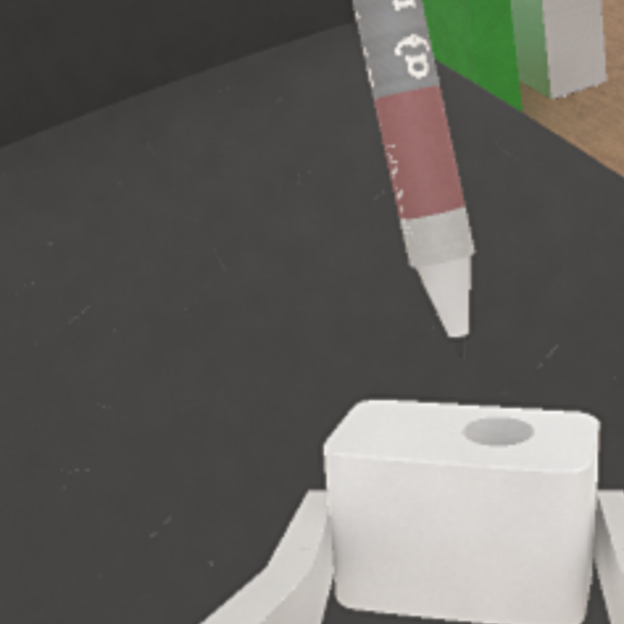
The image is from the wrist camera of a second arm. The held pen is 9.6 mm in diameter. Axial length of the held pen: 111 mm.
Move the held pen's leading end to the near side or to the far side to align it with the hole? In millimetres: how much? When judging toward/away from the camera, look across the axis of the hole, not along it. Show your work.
Leading end at [464, 359], hole at [498, 431]
Gap along the axis ≈ 12.6 mm
Pushed straight in, it lands at [465, 436]
Its miss has a component of 5.4 px to the near side
Scale that way ≈ 2.63 px/mm
Offset = 5.4 / 2.63 = 2.1 mm
Final answer: 2.1 mm to the far side

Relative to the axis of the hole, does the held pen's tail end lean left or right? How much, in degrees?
11° left

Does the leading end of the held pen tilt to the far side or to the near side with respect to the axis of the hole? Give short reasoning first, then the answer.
If it were straight, the held pen would be seen about 70° from end-on
It's seen about 77° from end-on
Its tail end leans 77 - 70 = 7° to the far side, so its leading end points to the near side
Final answer: Near side

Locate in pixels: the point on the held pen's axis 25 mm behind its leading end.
[428, 194]

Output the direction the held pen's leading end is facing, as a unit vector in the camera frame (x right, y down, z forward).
[0.20, 0.95, 0.23]

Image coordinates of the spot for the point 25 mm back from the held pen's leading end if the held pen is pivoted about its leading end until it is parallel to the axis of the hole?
[461, 193]
